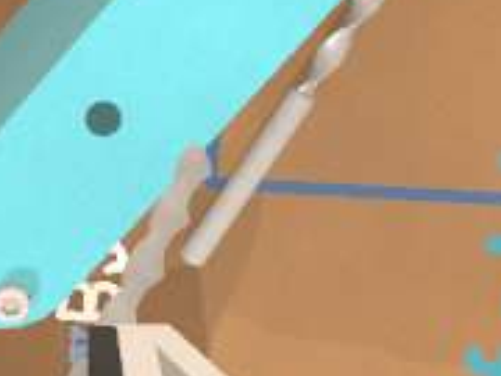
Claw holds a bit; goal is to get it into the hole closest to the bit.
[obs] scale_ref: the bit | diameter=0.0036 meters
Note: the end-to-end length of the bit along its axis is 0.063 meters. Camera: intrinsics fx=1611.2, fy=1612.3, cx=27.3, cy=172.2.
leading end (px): (200, 157)
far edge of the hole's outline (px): (107, 135)
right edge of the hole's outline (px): (121, 114)
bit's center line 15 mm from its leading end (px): (159, 239)
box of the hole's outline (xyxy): [85, 101, 122, 136]
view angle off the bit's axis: 34 degrees
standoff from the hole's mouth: 0.0152 m
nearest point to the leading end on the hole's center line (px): (110, 167)
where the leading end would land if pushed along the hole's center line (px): (186, 109)

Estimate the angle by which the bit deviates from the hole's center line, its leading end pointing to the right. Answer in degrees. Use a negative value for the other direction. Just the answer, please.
22

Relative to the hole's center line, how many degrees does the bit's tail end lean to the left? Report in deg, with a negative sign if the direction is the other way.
22

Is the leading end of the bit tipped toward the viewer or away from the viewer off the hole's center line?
toward

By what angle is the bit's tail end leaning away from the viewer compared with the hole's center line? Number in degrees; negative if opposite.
8

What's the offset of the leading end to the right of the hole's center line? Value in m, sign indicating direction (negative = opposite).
0.0089

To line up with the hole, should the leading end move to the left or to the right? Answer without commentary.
left
